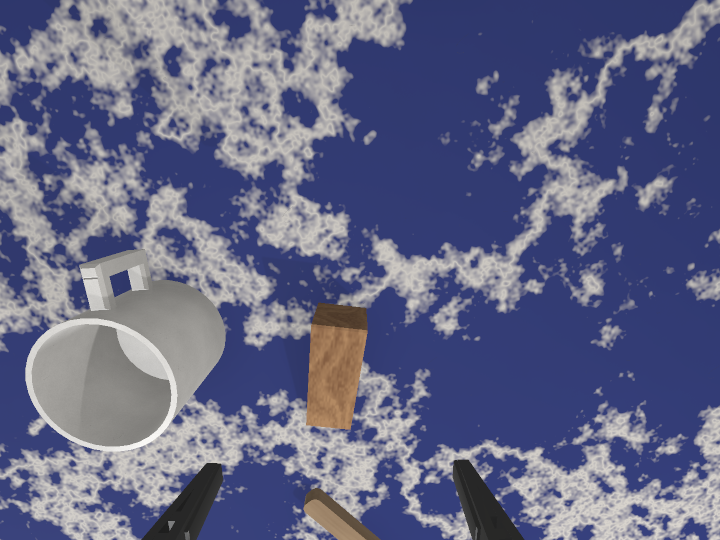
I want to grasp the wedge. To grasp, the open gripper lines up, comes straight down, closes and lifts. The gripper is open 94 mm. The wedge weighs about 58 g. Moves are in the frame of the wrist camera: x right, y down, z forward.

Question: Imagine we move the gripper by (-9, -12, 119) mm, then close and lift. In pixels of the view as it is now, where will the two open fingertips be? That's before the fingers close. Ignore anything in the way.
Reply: (272, 364) and (399, 362)

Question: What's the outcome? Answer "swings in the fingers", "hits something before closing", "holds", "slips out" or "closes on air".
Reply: holds

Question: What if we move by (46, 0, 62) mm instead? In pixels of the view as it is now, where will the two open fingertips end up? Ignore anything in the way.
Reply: (342, 411) and (504, 409)
